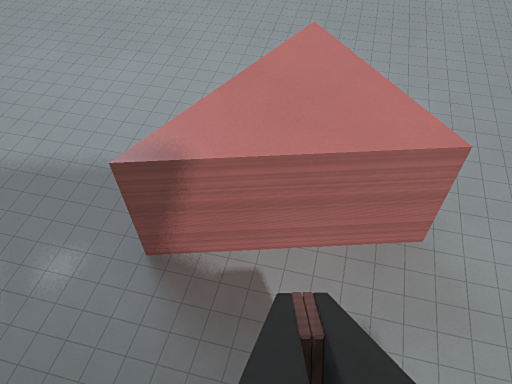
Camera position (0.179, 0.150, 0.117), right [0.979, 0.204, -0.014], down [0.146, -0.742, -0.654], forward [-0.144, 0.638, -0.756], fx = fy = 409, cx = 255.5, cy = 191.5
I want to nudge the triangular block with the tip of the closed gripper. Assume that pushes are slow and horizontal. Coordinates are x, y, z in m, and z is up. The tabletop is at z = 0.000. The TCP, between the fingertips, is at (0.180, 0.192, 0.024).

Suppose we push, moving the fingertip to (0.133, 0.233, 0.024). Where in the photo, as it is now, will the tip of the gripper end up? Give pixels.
(173, 168)

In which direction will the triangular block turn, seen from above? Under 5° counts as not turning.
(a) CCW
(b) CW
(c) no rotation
b

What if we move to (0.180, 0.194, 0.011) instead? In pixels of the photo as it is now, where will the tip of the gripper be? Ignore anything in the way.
(298, 330)

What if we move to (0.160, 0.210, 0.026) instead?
(238, 237)

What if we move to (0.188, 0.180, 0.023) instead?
(330, 375)

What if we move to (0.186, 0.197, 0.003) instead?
(319, 335)

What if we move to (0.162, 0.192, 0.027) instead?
(229, 295)

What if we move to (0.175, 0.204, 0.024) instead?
(287, 269)
